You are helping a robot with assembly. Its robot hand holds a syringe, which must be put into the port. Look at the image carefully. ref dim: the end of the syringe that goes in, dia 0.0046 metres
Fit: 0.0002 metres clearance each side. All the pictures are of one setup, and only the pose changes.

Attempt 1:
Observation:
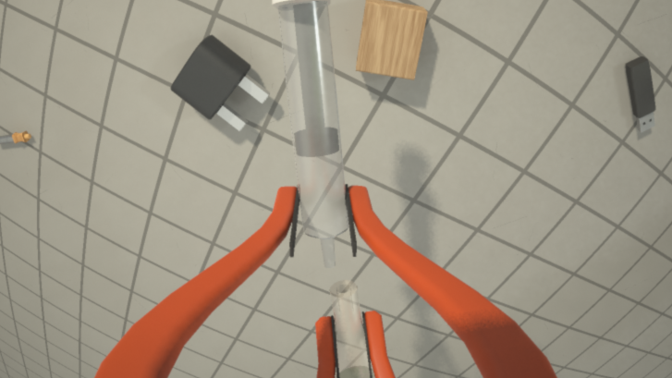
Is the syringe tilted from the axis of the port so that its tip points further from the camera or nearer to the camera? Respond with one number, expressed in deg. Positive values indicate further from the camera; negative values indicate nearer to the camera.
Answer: -6
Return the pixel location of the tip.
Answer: [329, 265]

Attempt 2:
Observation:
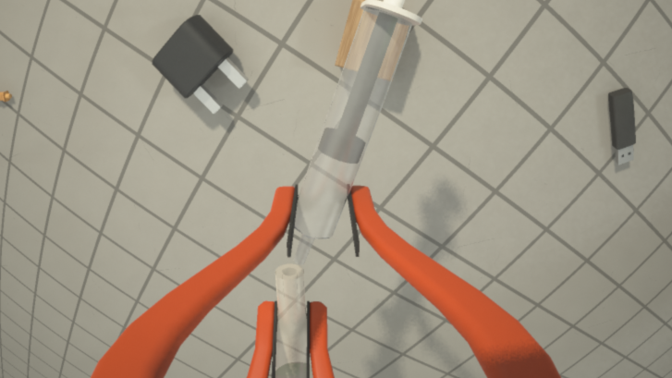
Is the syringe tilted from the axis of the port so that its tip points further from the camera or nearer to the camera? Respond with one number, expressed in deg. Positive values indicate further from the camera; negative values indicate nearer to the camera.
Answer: 0
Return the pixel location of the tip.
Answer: [298, 261]

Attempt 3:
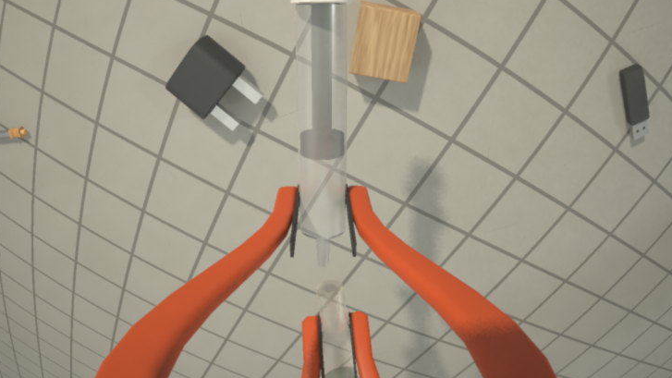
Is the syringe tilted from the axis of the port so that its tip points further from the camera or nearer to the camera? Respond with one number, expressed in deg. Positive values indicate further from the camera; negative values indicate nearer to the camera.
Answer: -2
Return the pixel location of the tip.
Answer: [323, 264]

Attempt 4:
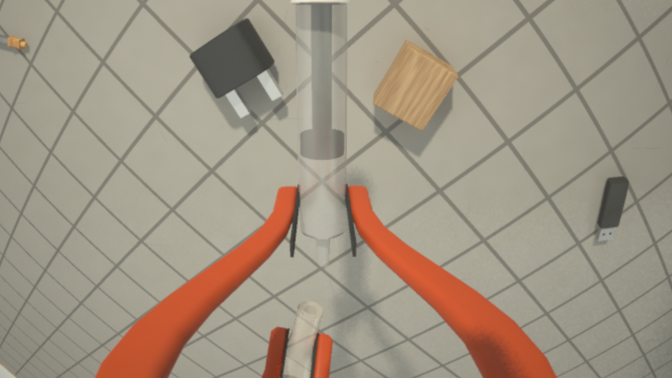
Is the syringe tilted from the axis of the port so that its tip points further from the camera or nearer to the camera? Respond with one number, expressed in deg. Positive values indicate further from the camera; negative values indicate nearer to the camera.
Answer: -2
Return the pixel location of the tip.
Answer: [323, 264]

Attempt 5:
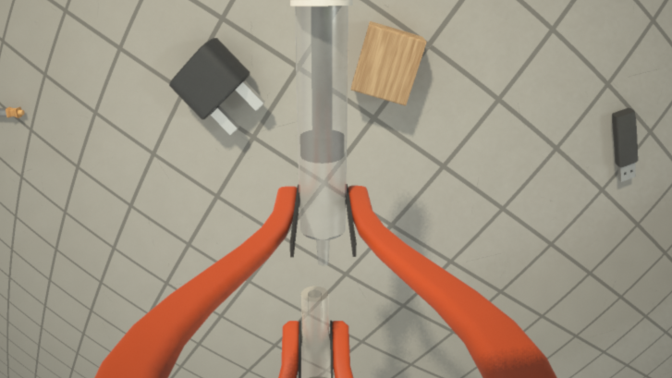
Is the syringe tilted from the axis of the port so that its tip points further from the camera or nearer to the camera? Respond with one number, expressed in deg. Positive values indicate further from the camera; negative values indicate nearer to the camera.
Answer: 4
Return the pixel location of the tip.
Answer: [323, 262]

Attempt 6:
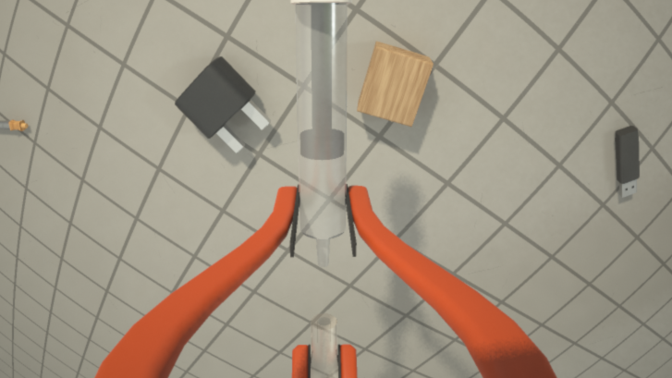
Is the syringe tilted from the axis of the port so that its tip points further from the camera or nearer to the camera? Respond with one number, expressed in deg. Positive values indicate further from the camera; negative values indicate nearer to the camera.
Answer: 0
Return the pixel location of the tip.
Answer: [323, 264]

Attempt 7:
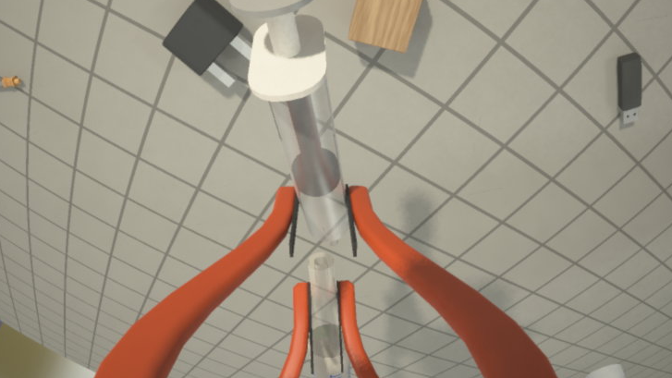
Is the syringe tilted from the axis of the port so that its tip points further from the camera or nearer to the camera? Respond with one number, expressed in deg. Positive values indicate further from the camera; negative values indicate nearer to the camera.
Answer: 19
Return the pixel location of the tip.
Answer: [333, 242]

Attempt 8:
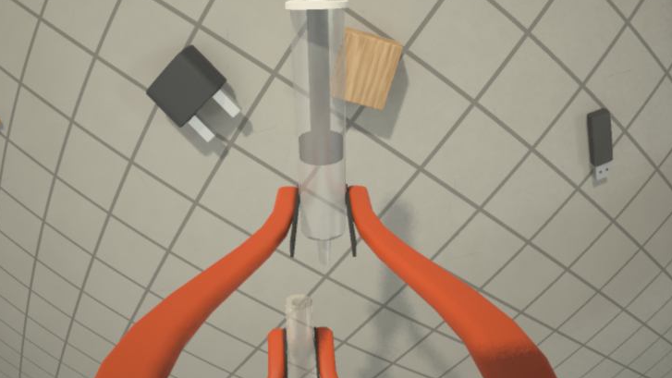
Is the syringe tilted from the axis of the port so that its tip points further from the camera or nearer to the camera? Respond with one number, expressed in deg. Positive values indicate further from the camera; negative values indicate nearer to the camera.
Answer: 6
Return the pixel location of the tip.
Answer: [324, 261]
